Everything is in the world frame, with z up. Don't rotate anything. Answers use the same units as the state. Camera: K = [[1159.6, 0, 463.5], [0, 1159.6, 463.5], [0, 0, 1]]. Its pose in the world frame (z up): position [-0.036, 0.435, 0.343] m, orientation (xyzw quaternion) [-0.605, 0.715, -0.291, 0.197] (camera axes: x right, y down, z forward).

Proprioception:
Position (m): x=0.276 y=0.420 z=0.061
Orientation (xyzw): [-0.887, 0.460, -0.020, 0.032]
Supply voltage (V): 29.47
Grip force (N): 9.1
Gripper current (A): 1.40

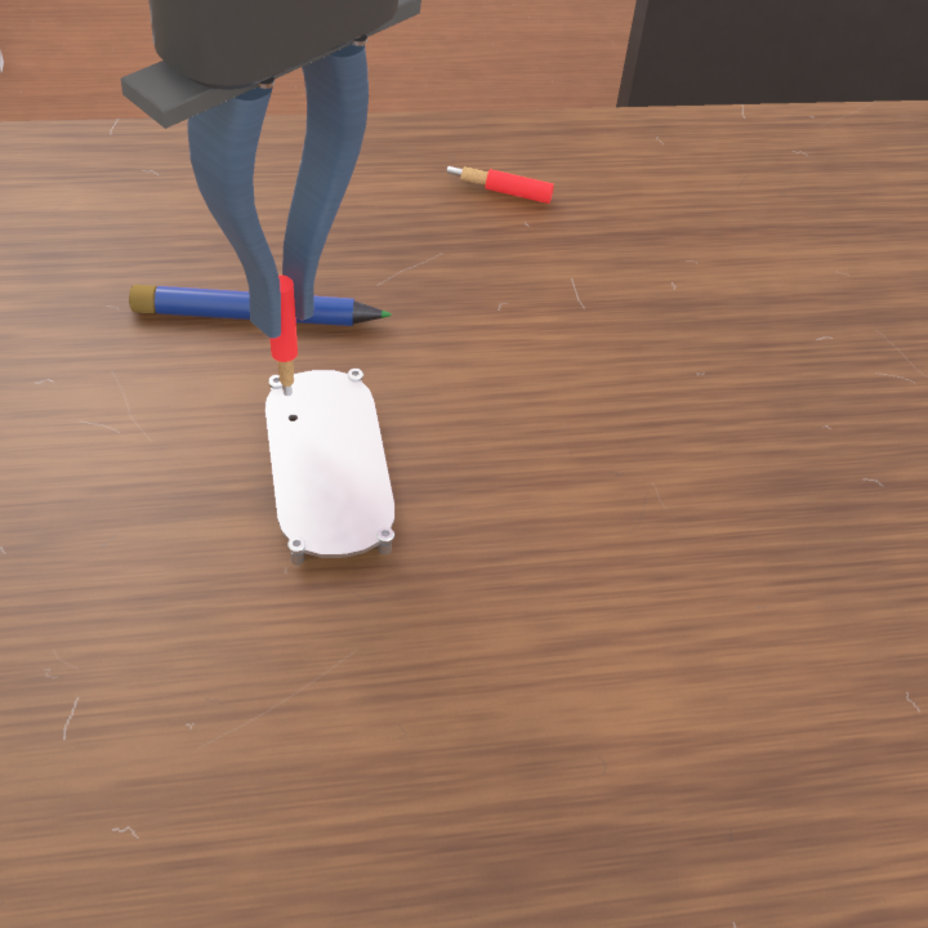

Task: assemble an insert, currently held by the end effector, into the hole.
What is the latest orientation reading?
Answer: [-0.887, 0.460, -0.020, 0.032]
